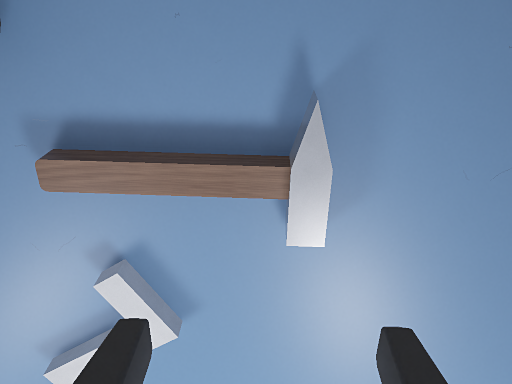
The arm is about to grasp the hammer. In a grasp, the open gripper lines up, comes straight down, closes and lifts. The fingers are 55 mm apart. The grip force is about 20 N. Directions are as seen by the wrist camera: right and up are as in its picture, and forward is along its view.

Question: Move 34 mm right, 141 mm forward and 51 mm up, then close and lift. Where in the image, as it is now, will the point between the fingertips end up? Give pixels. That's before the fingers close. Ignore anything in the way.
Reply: (317, 165)

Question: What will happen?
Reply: The fingers miss it, and close on air.

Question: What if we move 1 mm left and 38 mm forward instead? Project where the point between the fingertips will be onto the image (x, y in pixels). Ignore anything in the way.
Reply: (258, 297)

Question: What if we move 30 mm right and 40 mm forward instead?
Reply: (350, 296)
